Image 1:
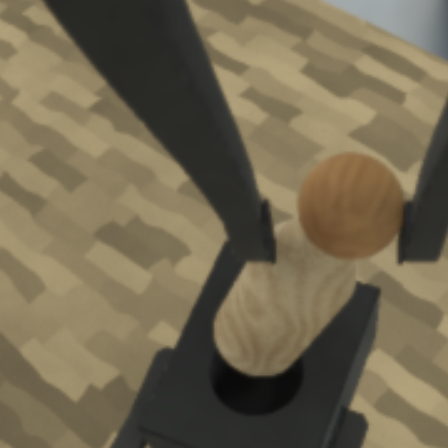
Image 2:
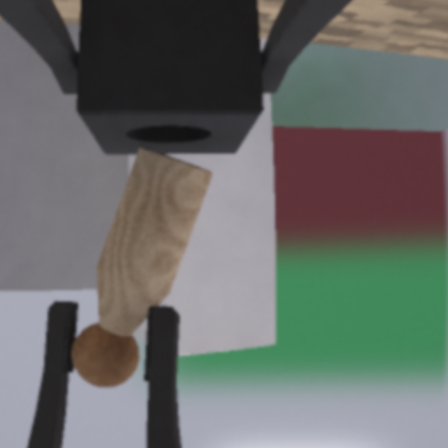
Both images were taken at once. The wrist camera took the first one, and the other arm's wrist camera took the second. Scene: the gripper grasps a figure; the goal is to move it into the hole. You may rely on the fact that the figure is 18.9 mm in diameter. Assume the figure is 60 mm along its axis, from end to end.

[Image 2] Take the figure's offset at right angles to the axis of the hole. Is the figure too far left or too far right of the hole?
right
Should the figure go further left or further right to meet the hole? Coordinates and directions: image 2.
left
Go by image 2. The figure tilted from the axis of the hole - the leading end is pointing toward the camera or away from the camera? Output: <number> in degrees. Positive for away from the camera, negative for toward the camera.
-7.7
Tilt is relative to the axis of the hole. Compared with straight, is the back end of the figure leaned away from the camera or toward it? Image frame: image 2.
Away from the camera
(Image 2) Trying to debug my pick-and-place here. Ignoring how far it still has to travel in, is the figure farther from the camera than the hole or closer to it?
Farther
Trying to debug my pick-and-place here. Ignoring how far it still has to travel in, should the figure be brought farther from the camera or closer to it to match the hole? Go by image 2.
Closer
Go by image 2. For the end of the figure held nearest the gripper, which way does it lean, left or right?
left
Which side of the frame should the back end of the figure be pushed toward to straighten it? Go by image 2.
Right
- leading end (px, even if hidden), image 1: (257, 334)
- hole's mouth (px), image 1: (256, 370)
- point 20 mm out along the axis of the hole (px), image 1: (247, 331)
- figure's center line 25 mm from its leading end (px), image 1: (295, 281)
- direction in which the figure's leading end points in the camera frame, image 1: [-0.33, 0.41, 0.85]
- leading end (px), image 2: (176, 159)
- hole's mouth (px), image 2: (168, 134)
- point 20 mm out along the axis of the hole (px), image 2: (169, 220)
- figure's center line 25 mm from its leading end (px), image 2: (141, 256)
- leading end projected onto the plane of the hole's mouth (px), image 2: (176, 139)
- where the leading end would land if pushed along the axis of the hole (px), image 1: (258, 344)
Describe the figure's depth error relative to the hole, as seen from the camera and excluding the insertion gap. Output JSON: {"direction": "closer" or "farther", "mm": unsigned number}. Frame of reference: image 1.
{"direction": "farther", "mm": 6}
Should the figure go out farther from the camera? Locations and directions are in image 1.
No
